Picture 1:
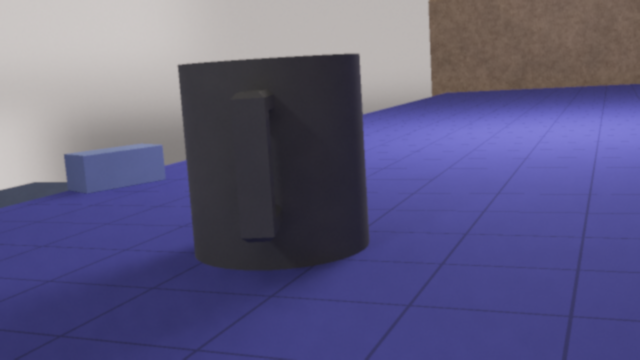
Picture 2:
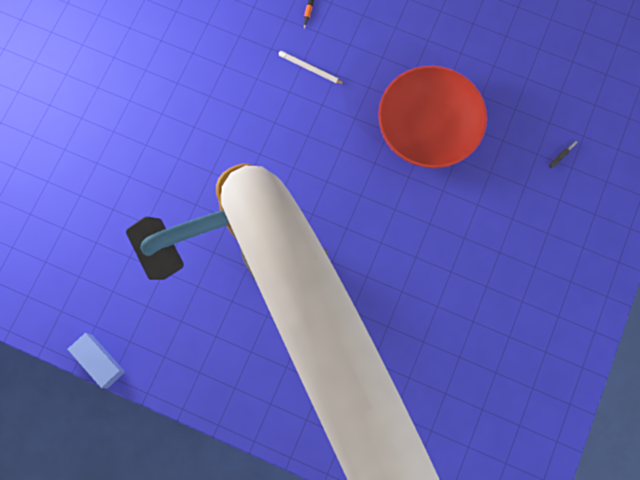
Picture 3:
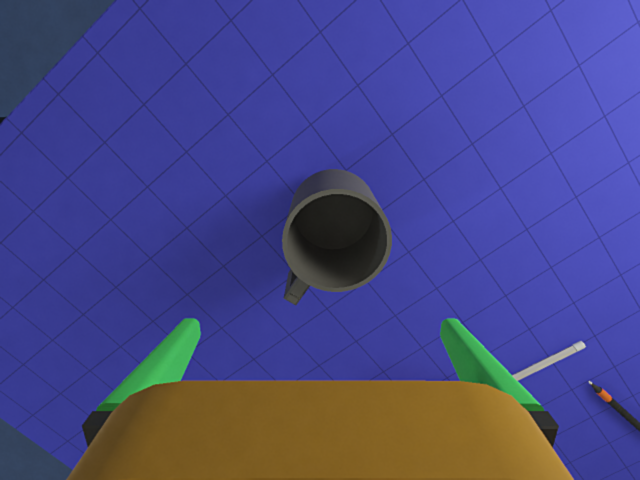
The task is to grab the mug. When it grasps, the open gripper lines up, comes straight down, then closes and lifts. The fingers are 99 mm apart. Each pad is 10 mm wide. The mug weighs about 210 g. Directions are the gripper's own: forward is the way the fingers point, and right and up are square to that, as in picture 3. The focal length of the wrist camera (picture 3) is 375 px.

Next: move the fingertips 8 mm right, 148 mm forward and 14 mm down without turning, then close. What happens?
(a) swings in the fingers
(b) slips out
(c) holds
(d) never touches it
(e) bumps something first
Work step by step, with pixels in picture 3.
Open fingertips: [268, 239] and [393, 239]
Their height above the table: 57 mm
Way in: clear.
The fingers overlap it by 27 mm from their tips.
Width at the pads: 78 mm
Once gripped, the pads press on it about 10° from head-on.
Weight: about 210 g
Center of mass: [330, 228], 4 mm horizontally from the middle of where it's gripped
The pads can hold that.
Answer: c

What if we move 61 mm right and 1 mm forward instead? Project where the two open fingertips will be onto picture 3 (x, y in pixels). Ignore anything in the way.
[348, 327] and [588, 327]

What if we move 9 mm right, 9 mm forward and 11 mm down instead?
[229, 338] and [452, 338]

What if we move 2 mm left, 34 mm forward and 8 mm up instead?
[214, 274] and [416, 274]

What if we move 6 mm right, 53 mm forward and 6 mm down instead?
[240, 283] and [420, 283]

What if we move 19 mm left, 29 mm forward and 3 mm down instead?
[179, 300] and [383, 300]

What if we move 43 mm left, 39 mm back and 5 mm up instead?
[20, 386] and [341, 386]

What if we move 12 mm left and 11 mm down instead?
[174, 350] and [409, 350]
